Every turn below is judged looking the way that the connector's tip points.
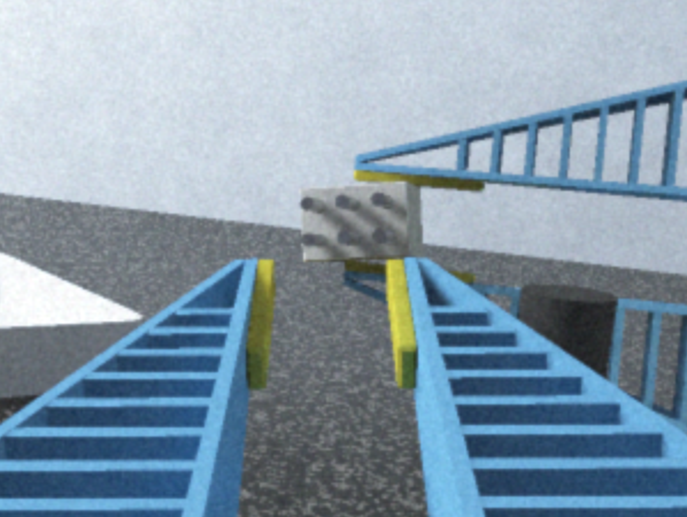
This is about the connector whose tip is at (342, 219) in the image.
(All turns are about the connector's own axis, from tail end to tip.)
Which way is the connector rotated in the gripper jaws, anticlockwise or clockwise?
clockwise
